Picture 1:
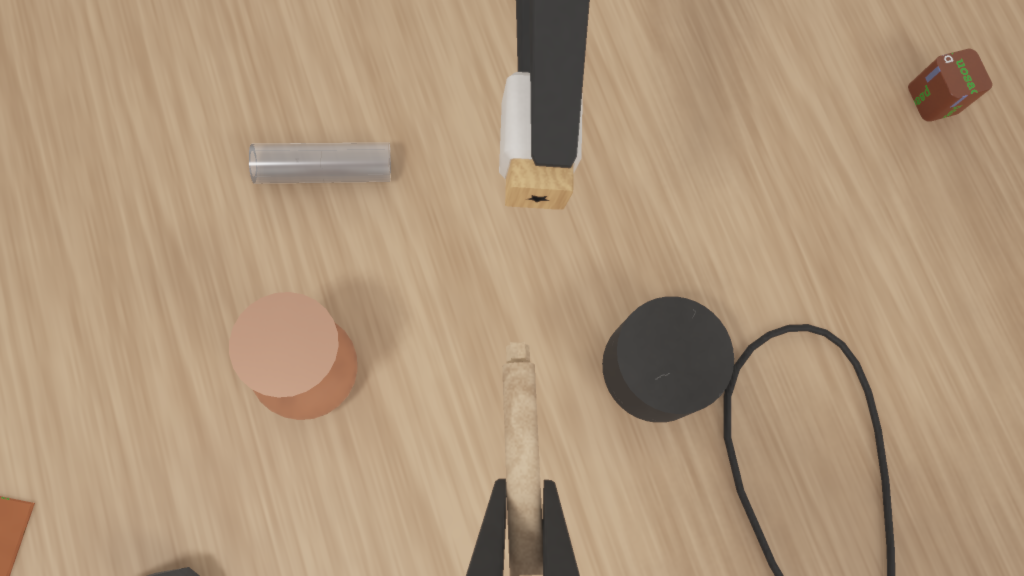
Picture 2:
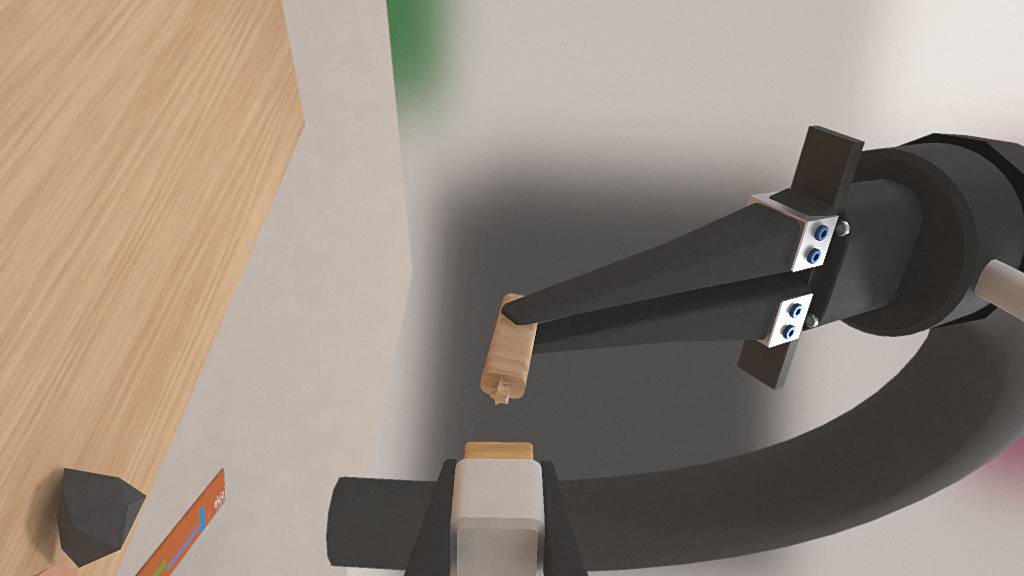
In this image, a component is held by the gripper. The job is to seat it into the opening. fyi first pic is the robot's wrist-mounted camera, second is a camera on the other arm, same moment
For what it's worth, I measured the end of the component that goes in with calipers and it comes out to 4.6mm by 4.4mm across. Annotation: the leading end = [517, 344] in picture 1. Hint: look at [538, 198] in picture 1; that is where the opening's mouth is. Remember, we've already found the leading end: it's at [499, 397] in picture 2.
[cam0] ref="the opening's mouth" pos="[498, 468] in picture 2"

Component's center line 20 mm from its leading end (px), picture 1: [521, 448]
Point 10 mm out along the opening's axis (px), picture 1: [536, 246]
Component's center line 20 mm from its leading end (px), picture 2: [511, 350]
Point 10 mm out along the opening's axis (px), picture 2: [499, 438]
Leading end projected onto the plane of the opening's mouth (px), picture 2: [498, 482]
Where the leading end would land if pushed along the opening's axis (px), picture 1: [522, 197]
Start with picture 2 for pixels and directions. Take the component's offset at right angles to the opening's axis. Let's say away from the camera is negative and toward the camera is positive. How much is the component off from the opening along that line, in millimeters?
-3.2 mm
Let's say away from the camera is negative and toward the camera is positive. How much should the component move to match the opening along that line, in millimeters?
+3.2 mm
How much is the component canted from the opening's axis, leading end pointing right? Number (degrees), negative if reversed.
-7
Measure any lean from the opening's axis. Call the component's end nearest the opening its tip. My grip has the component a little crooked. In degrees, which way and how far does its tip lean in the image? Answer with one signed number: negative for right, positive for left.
7°
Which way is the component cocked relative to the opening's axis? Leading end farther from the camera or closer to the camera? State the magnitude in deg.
3° farther
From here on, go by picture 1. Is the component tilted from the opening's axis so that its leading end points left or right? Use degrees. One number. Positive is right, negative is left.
-4
